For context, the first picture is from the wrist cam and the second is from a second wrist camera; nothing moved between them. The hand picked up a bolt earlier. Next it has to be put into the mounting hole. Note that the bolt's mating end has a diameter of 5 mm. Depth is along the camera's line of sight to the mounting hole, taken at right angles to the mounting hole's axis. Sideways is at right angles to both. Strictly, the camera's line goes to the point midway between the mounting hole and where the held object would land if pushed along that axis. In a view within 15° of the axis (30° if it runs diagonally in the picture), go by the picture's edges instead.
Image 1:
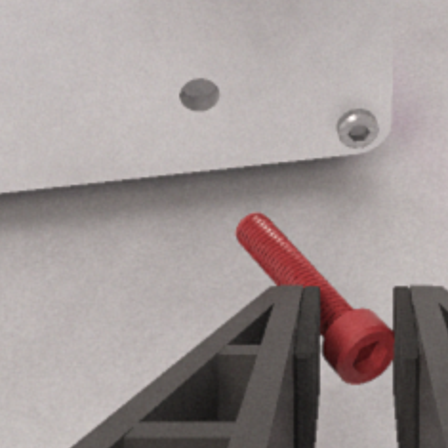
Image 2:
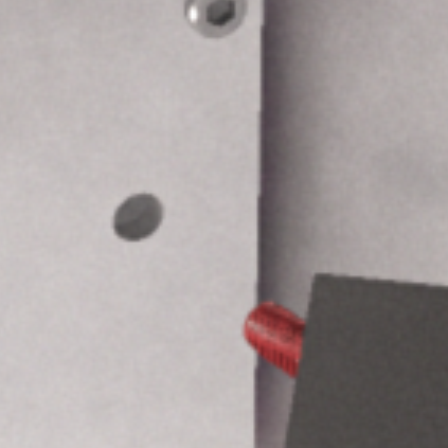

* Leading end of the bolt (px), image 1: (252, 228)
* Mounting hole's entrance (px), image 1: (199, 95)
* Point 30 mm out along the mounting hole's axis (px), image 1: (215, 227)
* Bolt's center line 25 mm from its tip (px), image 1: (350, 336)
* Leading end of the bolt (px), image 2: (267, 326)
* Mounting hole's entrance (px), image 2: (138, 217)
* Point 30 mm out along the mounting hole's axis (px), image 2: (258, 367)
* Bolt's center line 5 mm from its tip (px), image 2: (284, 338)
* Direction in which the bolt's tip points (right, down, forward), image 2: [-0.36, -0.16, 0.92]
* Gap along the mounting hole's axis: 30.2 mm
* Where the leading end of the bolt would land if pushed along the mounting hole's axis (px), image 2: (143, 178)
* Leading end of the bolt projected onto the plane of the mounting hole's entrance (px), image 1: (231, 95)
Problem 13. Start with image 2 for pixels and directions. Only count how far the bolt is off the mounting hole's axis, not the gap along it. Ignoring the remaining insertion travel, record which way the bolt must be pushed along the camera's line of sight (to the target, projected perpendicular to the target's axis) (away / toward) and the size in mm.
Away, 3.6 mm
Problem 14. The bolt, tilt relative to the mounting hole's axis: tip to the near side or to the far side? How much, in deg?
Far side, 21 degrees
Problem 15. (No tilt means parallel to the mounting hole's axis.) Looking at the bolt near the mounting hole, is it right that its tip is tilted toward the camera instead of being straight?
No
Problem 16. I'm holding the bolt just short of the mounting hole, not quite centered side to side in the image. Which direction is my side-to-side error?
Rightward.
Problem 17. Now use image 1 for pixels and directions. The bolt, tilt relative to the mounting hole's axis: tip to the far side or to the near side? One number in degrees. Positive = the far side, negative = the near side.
6
